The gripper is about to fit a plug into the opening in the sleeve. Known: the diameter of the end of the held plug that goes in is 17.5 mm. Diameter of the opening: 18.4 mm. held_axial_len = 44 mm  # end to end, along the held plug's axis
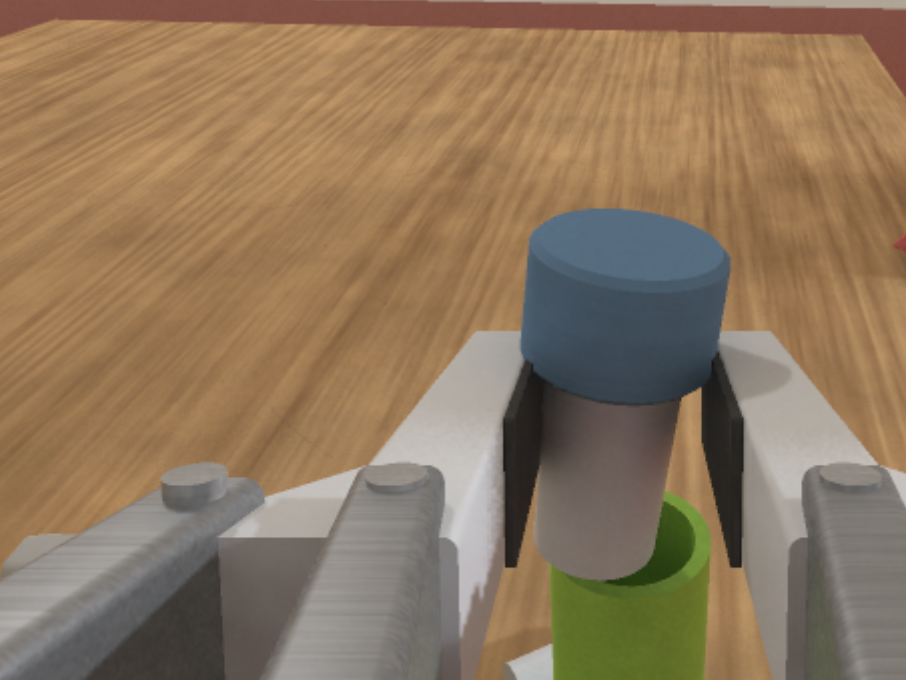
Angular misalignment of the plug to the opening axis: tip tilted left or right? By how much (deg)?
Left, 6°

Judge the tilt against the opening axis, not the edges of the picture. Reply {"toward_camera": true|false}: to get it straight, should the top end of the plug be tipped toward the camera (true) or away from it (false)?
{"toward_camera": true}

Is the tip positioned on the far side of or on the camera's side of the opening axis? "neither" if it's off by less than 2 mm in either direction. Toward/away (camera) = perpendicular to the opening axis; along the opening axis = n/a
Camera's side

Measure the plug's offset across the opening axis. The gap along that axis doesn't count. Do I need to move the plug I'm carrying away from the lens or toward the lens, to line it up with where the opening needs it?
I need to move it away from the lens.

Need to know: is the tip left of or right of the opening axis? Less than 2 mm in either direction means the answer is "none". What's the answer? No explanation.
Left

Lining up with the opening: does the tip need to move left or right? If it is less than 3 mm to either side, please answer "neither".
Right
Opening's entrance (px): [629, 537]
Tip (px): [594, 537]
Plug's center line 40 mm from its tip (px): [627, 268]
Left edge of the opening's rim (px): [564, 537]
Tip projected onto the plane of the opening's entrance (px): [594, 552]
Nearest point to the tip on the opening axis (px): [629, 523]
